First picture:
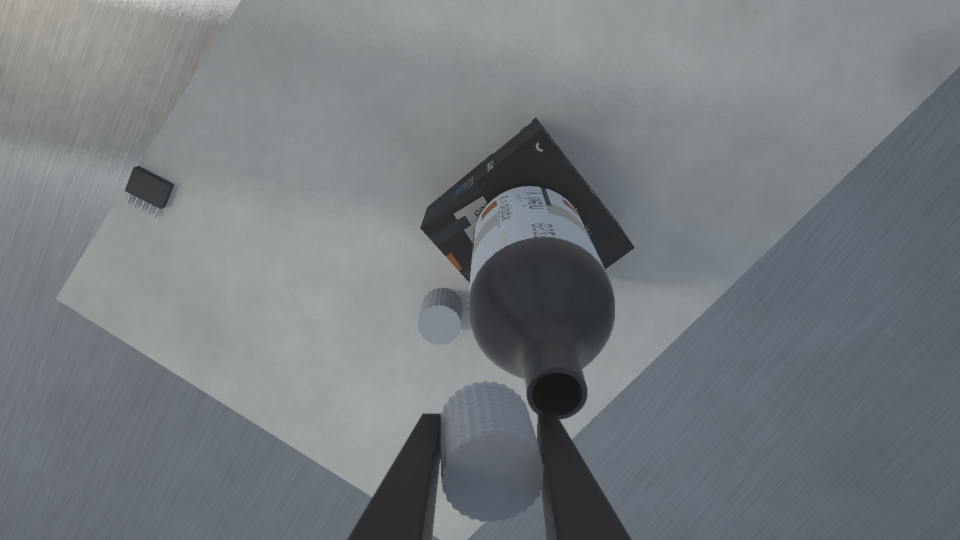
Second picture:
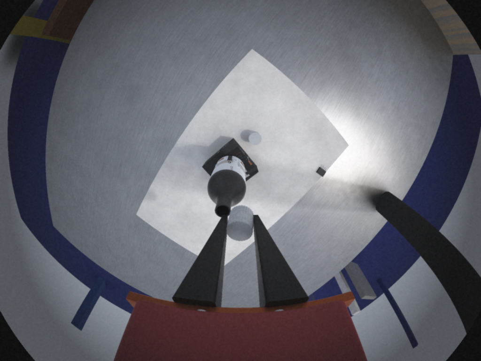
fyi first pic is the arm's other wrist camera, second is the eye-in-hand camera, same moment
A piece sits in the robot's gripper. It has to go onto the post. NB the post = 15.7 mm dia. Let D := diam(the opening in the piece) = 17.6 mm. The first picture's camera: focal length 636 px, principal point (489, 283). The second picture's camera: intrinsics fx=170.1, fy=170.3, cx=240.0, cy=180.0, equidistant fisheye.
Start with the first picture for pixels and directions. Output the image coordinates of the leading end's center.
(484, 421)
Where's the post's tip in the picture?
(557, 394)
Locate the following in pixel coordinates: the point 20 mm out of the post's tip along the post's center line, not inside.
(566, 441)
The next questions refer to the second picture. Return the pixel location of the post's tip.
(222, 211)
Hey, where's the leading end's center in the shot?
(241, 215)
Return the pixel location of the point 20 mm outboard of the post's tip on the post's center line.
(220, 223)
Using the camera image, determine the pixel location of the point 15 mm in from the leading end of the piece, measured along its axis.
(240, 225)
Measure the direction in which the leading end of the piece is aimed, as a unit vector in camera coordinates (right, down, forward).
[0.09, -0.42, 0.90]
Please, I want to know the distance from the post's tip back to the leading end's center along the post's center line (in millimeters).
9.3
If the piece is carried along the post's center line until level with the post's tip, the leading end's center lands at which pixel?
(241, 209)
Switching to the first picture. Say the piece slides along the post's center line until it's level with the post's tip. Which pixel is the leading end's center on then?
(484, 400)
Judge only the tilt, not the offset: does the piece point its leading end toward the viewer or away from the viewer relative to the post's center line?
Away
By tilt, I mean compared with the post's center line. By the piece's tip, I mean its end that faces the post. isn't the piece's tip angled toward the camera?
no
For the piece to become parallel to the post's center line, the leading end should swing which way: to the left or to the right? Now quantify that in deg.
6° right
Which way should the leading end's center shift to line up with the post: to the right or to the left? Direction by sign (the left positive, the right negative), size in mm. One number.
-18.7
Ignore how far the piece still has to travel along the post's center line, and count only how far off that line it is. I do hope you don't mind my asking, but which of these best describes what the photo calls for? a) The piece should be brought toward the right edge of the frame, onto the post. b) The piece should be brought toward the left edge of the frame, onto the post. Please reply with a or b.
a
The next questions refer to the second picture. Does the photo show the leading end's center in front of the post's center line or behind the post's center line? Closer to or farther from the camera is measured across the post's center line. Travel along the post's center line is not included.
In front
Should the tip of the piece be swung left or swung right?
It should be swung left.
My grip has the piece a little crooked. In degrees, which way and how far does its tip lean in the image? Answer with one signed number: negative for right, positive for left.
-5°
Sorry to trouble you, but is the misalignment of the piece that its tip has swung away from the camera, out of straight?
No
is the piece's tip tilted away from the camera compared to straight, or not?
no
